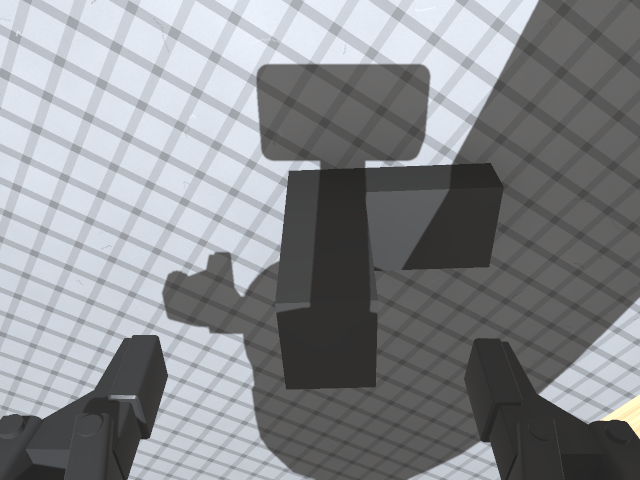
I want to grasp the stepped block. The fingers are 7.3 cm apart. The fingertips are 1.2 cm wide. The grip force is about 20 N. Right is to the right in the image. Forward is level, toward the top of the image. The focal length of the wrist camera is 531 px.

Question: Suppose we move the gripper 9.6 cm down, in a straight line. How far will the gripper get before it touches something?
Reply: About 6.4 cm

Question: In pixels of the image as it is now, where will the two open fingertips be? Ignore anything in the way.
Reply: [223, 165] and [412, 167]

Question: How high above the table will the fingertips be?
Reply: -0.8 cm

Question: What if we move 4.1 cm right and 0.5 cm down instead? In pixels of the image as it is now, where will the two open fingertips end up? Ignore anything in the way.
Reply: [333, 339] and [627, 342]

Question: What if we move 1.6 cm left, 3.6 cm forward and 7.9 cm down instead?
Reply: [155, 91] and [382, 93]

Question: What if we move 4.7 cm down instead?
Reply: [200, 240] and [434, 242]

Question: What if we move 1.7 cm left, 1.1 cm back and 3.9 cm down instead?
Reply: [146, 284] and [380, 286]

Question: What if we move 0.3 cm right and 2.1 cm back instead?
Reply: [189, 410] and [466, 412]

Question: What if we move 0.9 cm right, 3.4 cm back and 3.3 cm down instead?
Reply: [235, 351] and [457, 353]

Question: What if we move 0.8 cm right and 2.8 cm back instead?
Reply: [211, 426] and [480, 428]
